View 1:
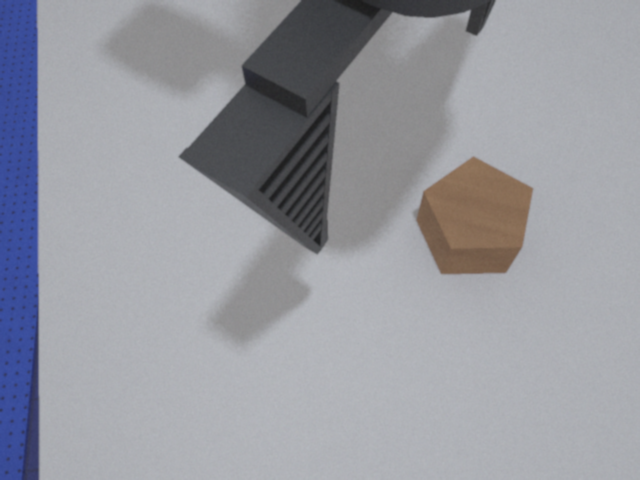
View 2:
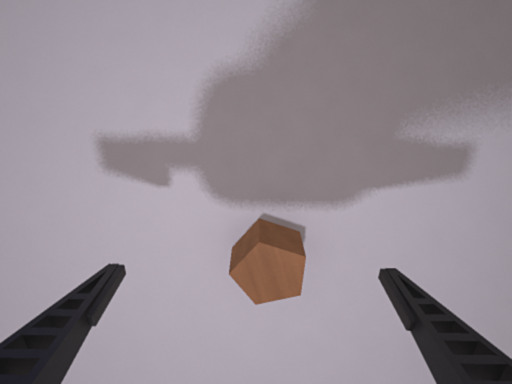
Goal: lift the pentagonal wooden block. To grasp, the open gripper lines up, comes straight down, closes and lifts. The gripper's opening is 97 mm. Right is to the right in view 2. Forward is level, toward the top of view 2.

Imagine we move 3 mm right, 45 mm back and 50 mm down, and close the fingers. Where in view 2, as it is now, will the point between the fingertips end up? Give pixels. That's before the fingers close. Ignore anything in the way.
(258, 277)

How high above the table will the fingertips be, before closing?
11 mm

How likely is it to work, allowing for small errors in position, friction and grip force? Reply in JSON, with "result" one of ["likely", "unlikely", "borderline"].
{"result": "borderline"}

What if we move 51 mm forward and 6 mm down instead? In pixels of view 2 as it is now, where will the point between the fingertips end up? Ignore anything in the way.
(252, 137)

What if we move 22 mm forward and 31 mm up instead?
(250, 281)
